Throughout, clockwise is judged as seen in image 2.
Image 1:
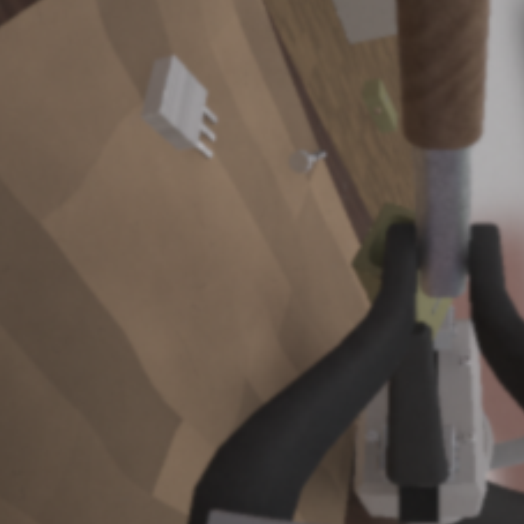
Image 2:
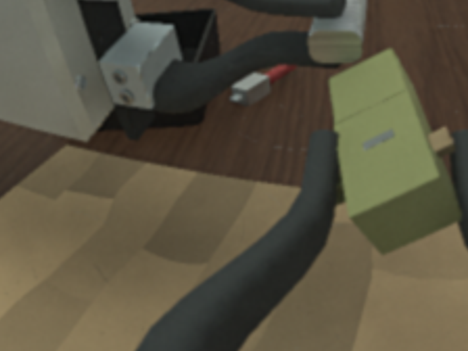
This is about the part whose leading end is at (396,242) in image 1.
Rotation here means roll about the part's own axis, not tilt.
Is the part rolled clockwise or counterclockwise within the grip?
Counterclockwise
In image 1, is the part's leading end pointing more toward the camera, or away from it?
Toward
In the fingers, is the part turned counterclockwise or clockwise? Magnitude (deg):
Counterclockwise, 25°
